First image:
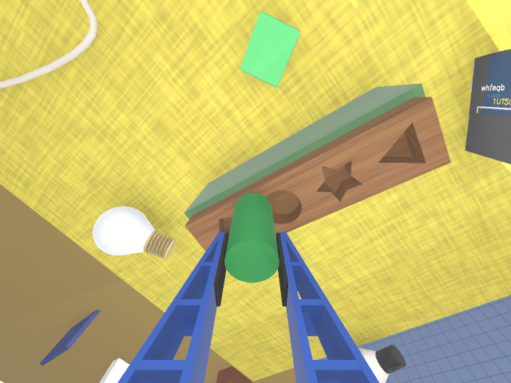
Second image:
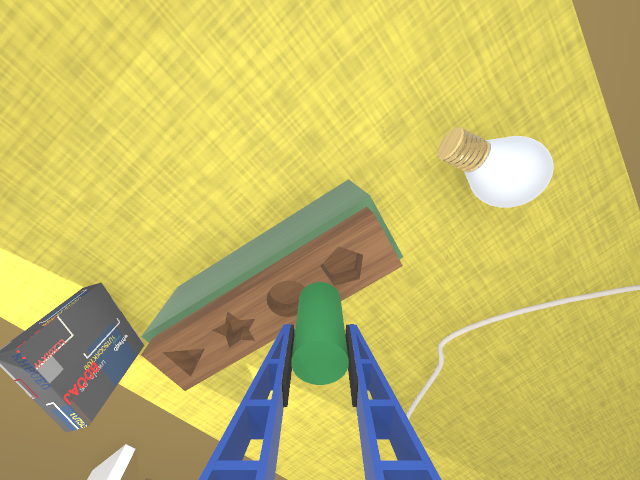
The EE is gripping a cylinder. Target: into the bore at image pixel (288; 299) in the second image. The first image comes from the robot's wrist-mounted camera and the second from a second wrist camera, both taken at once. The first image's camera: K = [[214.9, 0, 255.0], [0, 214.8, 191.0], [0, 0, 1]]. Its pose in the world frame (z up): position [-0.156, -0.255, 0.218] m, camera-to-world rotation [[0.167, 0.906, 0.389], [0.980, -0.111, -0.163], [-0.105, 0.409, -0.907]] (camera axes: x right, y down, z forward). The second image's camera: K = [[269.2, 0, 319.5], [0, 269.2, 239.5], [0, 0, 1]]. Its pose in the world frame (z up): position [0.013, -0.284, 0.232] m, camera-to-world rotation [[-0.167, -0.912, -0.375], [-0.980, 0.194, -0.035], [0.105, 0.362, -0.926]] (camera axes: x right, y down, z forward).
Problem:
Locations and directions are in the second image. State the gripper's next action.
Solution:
Tilt the cylinder's back end 6° right, pivoting on its leading end. Move the cylinder 20 mm left. Then slide it straight in.
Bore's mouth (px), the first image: (282, 207)
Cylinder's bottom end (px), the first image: (253, 210)
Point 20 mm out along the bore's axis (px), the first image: (282, 223)
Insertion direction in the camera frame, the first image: [0.10, -0.41, 0.91]
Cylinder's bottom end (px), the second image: (320, 300)
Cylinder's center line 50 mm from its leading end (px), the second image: (320, 361)
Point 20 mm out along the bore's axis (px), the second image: (288, 318)
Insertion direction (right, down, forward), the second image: [-0.10, -0.36, 0.93]
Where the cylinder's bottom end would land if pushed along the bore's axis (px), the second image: (319, 296)
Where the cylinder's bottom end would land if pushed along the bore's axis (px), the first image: (253, 207)
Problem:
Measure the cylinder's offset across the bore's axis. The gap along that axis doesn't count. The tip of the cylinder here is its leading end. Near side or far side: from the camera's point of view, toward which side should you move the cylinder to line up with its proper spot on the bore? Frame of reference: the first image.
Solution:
Near side
